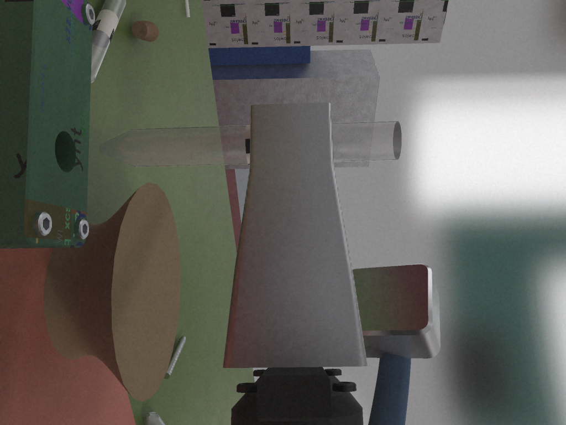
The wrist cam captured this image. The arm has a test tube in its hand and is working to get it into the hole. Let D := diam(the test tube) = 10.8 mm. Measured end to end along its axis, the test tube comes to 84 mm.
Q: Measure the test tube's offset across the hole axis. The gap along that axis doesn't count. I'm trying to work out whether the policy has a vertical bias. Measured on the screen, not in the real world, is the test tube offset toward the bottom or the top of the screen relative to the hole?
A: Top
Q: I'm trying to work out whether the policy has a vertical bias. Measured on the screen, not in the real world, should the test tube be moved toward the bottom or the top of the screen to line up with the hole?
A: Bottom
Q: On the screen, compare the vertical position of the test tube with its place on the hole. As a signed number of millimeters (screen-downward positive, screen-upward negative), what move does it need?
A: +0.6 mm
